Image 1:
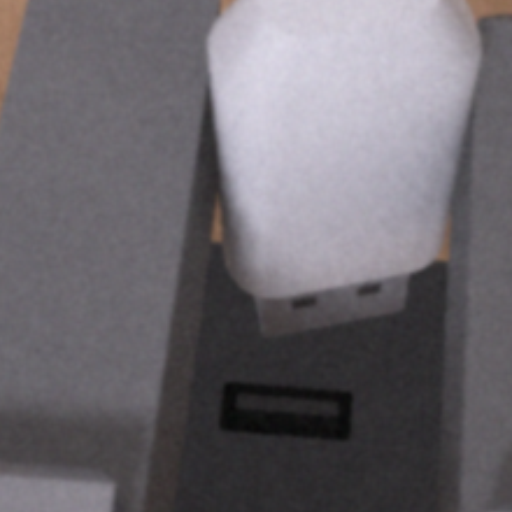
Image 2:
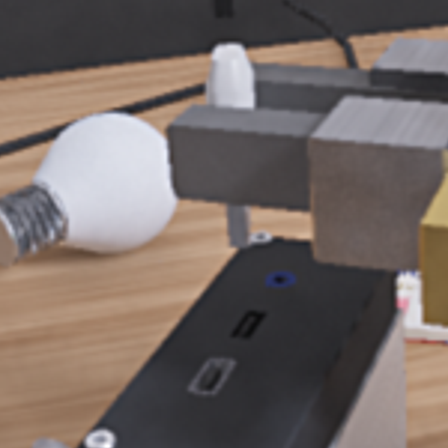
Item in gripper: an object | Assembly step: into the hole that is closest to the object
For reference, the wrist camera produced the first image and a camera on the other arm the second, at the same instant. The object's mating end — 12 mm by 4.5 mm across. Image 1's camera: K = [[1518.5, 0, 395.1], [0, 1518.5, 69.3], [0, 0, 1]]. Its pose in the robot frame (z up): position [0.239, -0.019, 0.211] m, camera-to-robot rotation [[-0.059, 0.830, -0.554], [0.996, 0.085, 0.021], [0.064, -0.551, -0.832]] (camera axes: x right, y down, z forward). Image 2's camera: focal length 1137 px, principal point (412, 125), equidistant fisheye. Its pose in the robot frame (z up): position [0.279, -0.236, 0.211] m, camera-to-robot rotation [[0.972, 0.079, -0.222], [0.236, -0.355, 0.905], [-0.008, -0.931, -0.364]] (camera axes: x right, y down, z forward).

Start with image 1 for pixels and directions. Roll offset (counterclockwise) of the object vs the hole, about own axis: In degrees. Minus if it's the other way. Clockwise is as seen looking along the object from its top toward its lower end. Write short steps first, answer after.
Across its lower end, its midline runs from (258, 315) to (398, 287)
Matched to the hole, that would run from (257, 295) to (400, 307)
So it's rolled about 17° counterclockwise
Answer: 17

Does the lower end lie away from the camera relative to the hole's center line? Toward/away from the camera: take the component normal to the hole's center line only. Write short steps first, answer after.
Image 1: lower end at (328, 301), hole at (286, 411)
Image 2: lower end at (240, 236), hole at (248, 324)
Let g be the gap along the axis, d the offset away from image 1's camera, and s the offset to the right in image 1
s ≈ 3.4 mm
In image 1 it looks 8.9 mm out along the axis: 0.36 g + 0.93 d - 0.03 s = 8.9
In image 2 it looks 20.4 mm out along the axis: 0.86 g + 0.18 d + 0.48 s = 20.4
Solving: g = 21.5 mm, d = 1.3 mm
Answer: yes

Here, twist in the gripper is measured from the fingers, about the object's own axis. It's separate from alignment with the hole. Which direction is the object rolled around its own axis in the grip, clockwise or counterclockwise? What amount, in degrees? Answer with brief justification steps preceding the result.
Across its lower end, its midline runs from (258, 315) to (398, 287)
Square in the fingers, that would run from (257, 295) to (400, 307)
So it's rolled about 17° counterclockwise
Answer: counterclockwise, 17°

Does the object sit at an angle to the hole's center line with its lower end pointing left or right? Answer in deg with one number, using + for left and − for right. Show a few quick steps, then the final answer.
Lower end at (328, 301)
30 mm back along its center line: (341, 111)
If it were straight, that would be at (341, 111)
The difference has a component of 0.0 px right
At about 14.91 px/mm, that's 0.0 / 14.91 = 0.0 mm
Its top leans asin(0.0 / 30) = 0° that way
Answer: 0
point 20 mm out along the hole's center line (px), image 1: (287, 324)
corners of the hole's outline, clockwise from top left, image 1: (223, 380), (354, 391), (350, 441), (217, 431)
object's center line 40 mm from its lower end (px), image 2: (228, 70)
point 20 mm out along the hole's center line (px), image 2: (242, 249)
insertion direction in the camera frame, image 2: [0.01, 0.93, 0.36]
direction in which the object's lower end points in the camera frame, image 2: [0.01, 0.93, 0.36]
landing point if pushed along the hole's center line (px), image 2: (247, 316)
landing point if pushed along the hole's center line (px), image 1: (322, 397)
